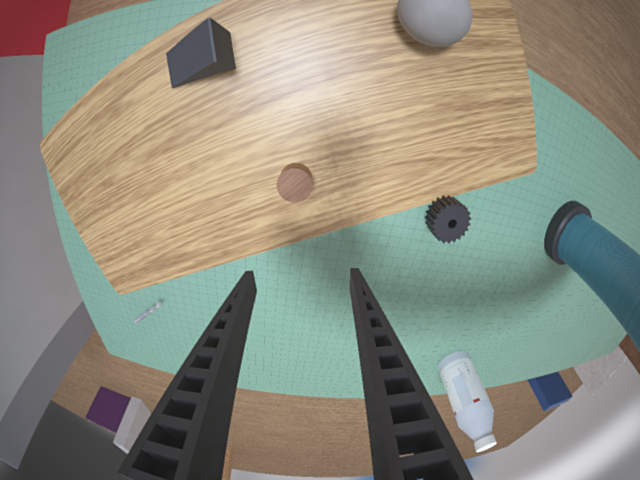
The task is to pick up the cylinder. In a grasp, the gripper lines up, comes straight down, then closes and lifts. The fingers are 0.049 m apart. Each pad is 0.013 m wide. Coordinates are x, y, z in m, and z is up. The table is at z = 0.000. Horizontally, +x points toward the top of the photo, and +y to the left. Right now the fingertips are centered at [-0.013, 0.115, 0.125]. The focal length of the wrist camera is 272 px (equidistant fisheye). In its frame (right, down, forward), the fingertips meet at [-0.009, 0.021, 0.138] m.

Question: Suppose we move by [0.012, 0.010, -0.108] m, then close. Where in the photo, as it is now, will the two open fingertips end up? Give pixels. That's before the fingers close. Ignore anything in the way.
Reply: [266, 192] and [324, 190]

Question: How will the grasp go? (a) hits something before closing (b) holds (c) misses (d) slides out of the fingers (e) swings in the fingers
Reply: b

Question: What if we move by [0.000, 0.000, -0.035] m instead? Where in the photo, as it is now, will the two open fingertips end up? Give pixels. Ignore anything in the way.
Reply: [265, 247] and [343, 245]

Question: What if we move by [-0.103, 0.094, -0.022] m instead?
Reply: [176, 354] and [226, 359]

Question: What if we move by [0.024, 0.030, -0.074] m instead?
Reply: [231, 192] and [297, 188]

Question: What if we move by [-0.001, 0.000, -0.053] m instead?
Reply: [269, 235] and [341, 233]
